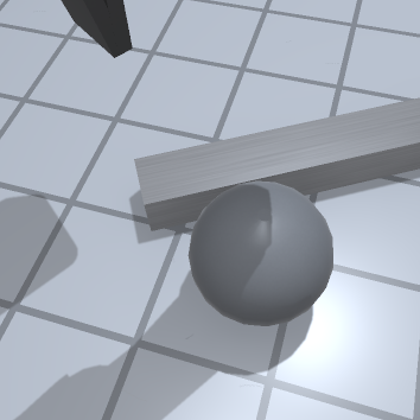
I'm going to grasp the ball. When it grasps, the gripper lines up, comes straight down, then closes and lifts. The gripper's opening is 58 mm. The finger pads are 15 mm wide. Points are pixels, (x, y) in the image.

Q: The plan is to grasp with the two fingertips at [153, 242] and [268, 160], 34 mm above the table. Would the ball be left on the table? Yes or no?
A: Yes
